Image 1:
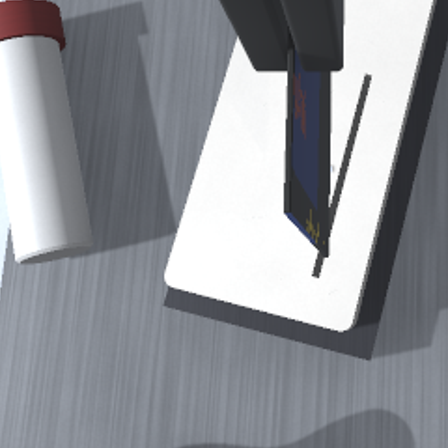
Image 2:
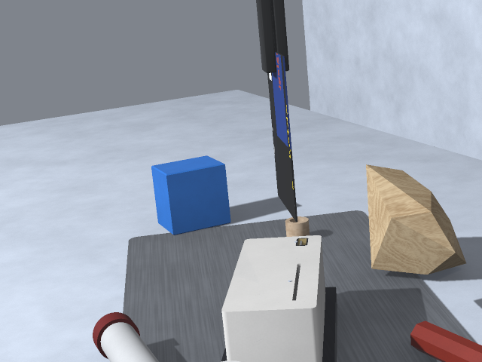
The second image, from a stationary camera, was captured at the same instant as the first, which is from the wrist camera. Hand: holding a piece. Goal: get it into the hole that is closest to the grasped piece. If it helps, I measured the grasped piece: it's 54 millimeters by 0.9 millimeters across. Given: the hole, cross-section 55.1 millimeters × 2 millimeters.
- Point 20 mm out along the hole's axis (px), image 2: (293, 247)
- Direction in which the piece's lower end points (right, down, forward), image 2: [0.09, 0.96, 0.25]
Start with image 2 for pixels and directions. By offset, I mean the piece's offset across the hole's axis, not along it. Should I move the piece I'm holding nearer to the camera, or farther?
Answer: I should move it nearer.
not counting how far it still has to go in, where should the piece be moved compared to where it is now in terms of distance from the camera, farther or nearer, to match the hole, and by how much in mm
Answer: nearer, 2 mm
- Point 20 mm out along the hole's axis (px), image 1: (339, 160)
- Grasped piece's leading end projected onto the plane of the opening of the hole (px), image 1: (337, 163)
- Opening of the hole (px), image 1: (342, 172)
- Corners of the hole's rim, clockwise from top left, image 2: (297, 264), (300, 263), (296, 300), (292, 300)
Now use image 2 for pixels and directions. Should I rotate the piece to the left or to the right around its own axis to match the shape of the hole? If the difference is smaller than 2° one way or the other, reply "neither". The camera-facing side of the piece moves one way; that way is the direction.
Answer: Left
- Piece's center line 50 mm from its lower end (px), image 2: (279, 118)
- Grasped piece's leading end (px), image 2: (287, 208)
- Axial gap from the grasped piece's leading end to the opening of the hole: 42 mm
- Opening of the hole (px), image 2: (296, 281)
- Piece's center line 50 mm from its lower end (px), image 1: (312, 73)
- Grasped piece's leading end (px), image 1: (328, 132)
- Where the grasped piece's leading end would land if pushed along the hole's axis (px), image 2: (293, 279)
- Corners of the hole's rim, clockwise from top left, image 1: (364, 75), (371, 76), (319, 276), (311, 274)
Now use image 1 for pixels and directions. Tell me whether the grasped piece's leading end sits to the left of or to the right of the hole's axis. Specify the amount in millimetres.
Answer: Left, 1 mm
